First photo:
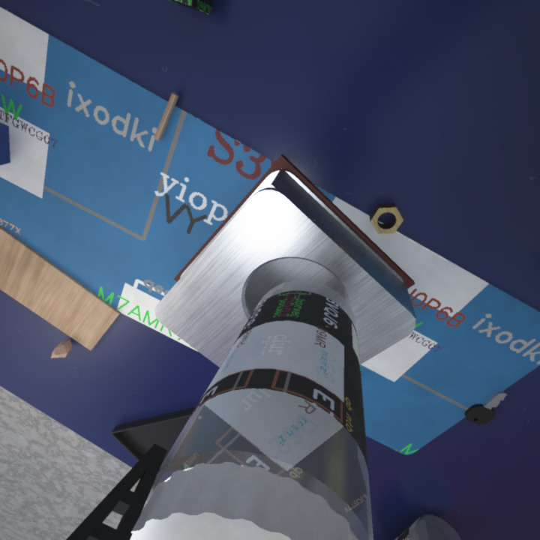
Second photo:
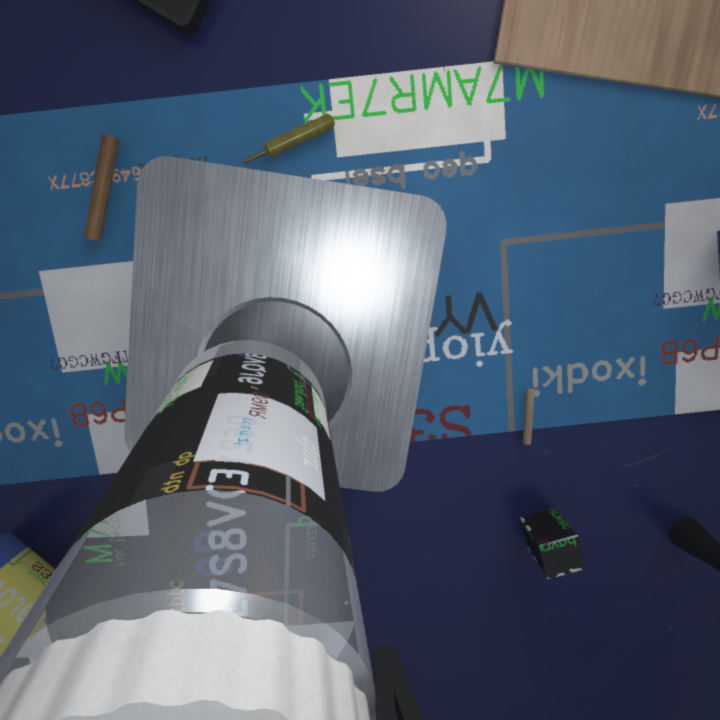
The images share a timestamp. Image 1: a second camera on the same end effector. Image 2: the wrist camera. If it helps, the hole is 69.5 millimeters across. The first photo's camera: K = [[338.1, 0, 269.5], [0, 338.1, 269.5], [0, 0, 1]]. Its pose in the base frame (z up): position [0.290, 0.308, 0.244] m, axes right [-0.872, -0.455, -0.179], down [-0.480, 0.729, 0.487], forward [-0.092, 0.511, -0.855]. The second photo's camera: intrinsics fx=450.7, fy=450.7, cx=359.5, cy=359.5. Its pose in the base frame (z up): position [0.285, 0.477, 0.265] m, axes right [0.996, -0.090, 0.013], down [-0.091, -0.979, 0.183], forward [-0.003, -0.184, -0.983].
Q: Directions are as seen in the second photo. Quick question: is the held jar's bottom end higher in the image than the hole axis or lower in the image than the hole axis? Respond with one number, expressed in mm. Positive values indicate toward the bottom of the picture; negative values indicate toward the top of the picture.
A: 8.4

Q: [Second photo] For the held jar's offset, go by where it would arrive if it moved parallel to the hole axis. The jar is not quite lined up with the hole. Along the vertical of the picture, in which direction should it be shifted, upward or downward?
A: Upward

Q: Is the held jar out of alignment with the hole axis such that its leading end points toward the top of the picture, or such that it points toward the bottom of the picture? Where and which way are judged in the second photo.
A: up

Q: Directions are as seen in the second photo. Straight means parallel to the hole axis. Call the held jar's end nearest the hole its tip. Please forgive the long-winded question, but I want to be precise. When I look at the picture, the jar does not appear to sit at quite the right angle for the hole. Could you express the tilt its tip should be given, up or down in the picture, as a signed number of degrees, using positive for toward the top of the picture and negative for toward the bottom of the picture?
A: -8.6°

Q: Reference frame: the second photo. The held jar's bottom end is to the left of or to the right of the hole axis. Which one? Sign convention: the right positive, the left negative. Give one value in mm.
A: -5.5

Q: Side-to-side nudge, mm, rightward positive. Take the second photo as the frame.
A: 5.5 mm

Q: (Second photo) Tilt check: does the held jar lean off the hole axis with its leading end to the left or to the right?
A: left

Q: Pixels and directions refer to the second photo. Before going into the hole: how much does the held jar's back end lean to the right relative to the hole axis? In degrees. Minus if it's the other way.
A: 7.6
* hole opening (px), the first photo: (294, 305)
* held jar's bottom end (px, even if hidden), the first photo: (304, 327)
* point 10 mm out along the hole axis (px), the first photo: (292, 313)
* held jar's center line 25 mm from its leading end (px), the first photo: (298, 349)
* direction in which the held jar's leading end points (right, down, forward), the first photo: [0.21, -0.30, 0.93]
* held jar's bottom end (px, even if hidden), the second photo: (250, 410)
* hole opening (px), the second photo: (274, 375)
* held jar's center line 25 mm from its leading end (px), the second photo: (244, 440)
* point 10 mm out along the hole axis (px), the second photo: (270, 380)
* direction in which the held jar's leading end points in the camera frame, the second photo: [-0.15, -0.33, 0.93]
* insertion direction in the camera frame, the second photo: [-0.01, -0.18, 0.98]
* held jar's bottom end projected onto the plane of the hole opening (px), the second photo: (263, 393)
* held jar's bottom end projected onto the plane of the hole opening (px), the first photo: (307, 301)

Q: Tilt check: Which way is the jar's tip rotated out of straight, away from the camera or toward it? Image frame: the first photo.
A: The tip is rotated 11.2° away from the camera.

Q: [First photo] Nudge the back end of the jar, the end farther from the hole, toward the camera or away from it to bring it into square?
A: Away from it

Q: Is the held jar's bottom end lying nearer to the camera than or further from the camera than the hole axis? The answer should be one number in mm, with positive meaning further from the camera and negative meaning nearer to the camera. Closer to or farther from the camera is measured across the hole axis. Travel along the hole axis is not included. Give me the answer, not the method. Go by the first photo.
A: -5.0
